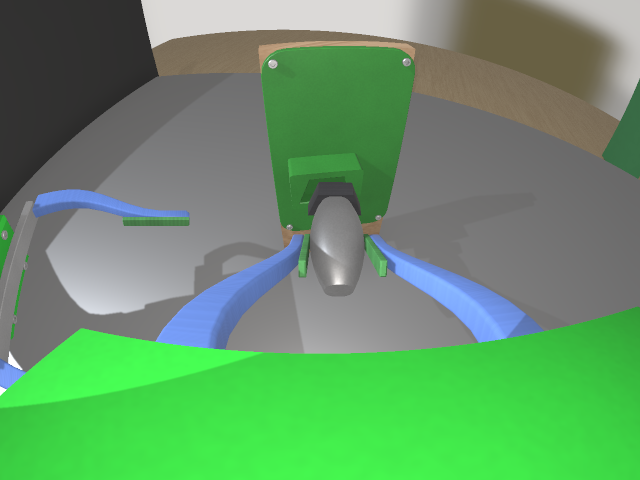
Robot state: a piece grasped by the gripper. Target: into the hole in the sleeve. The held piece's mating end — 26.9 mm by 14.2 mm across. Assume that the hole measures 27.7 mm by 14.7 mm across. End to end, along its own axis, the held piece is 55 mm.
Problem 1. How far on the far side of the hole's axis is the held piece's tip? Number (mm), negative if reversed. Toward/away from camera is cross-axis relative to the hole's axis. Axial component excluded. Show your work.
Leading end at (334, 192), hole at (326, 190)
Gap along the axis ≈ 2.1 mm
Pushed straight in, it lands at (333, 189)
Its miss has a component of 1.3 px to the far side
Scale that way ≈ 1.44 px/mm
Offset = 1.3 / 1.44 = 0.9 mm
=> 0.9

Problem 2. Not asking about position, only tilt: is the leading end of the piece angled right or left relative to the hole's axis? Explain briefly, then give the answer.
Leading end at (334, 192)
50 mm back along its center line: (338, 278)
If it were straight, that would be at (356, 276)
The difference has a component of 18.3 px left
At about 2.51 px/mm, that's 18.3 / 2.51 = 7.3 mm
Its tail end leans asin(7.3 / 50) = 8° that way, so its leading end points right
=> Right

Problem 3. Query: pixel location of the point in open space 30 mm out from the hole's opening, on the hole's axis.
(338, 235)

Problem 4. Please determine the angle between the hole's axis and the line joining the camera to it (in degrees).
43 degrees

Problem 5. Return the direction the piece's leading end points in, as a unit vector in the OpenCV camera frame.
[0.00, -0.79, 0.62]
